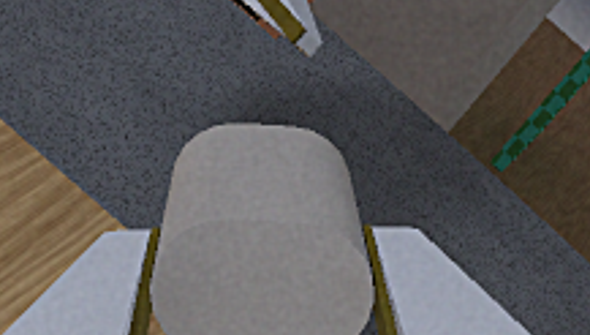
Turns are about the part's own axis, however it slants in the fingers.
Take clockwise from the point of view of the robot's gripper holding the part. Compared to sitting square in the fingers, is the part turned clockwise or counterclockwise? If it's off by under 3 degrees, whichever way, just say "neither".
clockwise
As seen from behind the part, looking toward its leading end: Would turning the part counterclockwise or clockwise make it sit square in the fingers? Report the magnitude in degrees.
counterclockwise, 3.9 degrees
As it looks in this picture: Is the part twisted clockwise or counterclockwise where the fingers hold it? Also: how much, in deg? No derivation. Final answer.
clockwise, 3.9 degrees
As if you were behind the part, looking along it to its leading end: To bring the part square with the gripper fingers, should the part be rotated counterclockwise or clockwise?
counterclockwise
